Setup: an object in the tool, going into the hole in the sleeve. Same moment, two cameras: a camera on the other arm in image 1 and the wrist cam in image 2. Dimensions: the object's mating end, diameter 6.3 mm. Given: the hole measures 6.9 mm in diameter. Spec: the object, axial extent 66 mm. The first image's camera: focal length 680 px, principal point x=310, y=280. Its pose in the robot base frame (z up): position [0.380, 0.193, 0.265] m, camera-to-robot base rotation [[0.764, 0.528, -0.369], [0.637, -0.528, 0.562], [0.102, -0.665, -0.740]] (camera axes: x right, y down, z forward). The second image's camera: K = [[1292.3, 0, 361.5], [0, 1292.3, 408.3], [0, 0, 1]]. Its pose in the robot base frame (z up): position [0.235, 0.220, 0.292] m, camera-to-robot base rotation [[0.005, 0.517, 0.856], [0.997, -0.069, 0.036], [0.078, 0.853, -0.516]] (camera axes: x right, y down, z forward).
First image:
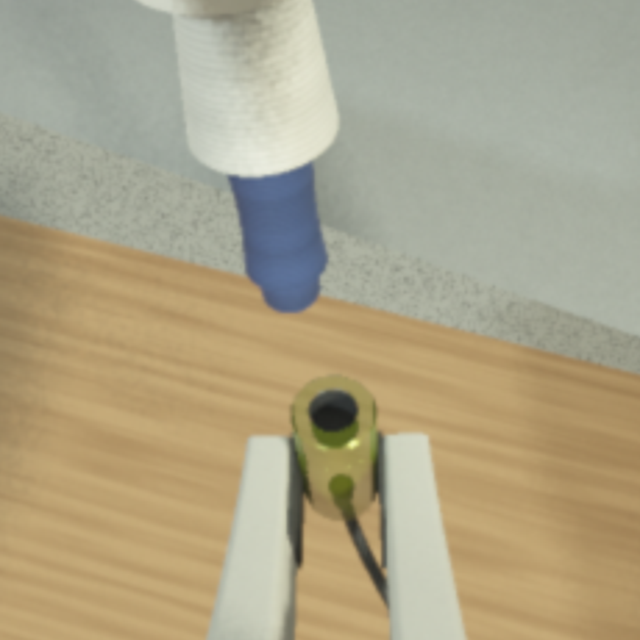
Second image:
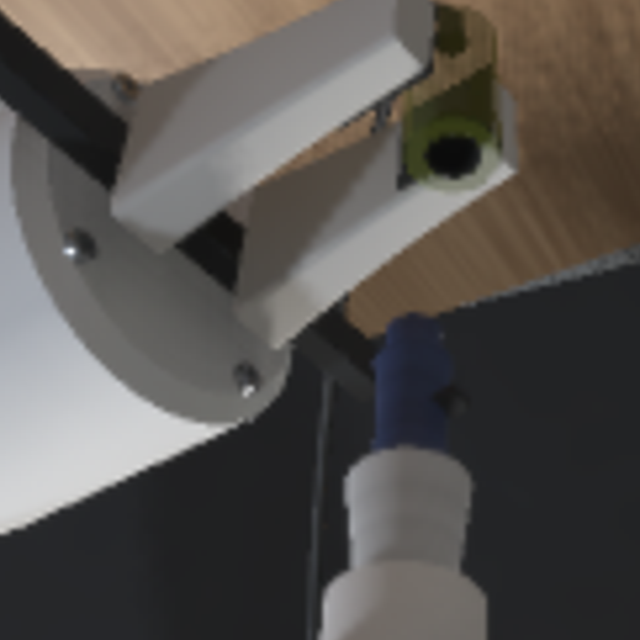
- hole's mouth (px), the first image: x=333, y=410
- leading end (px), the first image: x=291, y=291
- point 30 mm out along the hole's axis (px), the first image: x=317, y=264
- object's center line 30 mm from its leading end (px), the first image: x=245, y=27
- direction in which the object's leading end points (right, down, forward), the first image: [0.09, 0.66, 0.74]
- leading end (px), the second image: x=414, y=331
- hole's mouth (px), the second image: x=453, y=156
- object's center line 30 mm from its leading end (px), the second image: x=406, y=561
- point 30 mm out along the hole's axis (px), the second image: x=455, y=332
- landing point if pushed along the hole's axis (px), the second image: x=416, y=157
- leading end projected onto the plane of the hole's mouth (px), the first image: x=313, y=433

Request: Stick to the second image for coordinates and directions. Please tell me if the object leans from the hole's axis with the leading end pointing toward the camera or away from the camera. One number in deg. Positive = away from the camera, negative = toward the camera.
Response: 0.0

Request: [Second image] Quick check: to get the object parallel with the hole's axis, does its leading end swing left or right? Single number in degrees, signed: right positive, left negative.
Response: -0.9

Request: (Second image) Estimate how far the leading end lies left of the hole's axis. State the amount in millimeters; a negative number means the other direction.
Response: +4.6

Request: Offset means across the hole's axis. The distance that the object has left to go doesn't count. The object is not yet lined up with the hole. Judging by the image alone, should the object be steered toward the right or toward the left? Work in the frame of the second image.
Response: Toward the right

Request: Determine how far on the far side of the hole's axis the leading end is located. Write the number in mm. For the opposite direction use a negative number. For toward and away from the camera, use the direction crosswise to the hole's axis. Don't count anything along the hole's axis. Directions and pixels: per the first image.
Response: -3.3

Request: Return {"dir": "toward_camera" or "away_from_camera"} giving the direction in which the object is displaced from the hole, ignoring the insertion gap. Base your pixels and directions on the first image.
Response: {"dir": "toward_camera"}
